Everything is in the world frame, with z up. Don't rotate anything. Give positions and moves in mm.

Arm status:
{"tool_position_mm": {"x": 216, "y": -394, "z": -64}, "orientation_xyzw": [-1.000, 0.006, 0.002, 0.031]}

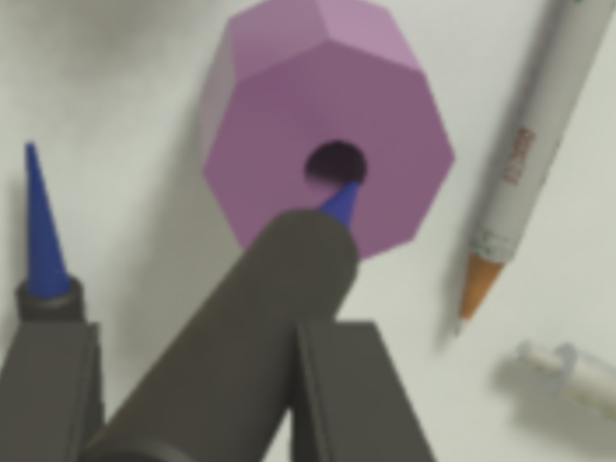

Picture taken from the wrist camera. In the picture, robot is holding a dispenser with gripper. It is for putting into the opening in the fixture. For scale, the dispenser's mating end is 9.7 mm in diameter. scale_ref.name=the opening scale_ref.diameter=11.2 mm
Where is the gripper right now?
{"x": 216, "y": -394, "z": -64}
